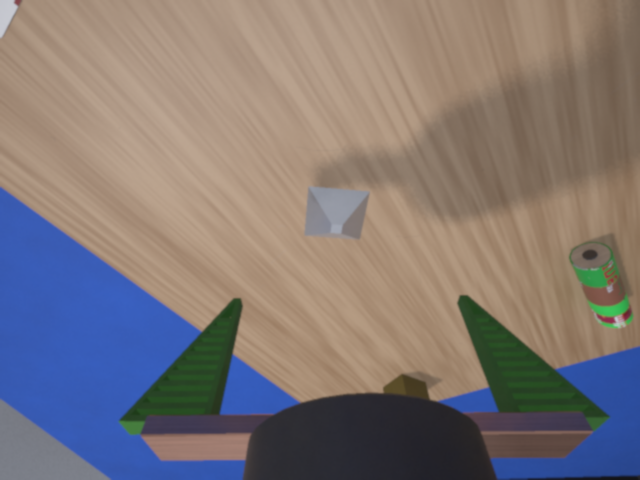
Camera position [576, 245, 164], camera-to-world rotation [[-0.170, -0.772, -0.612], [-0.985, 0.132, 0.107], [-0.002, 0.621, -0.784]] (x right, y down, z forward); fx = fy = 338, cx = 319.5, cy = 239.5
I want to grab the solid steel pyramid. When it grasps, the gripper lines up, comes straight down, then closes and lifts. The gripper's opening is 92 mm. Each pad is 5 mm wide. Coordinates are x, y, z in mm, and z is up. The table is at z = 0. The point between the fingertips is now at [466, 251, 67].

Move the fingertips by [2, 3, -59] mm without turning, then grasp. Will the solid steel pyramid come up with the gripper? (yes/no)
no
